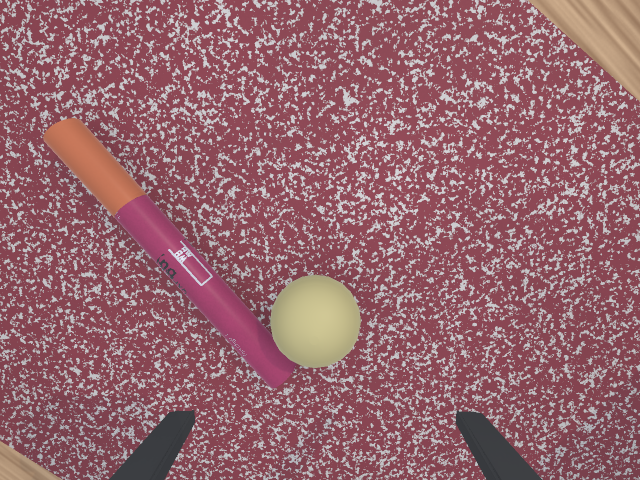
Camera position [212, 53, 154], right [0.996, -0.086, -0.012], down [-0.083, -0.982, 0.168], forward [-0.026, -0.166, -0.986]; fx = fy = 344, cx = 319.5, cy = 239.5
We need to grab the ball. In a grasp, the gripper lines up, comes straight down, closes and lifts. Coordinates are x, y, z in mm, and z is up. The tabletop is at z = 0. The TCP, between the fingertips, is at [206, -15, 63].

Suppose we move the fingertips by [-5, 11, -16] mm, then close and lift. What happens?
The fingers miss it, and close on air.
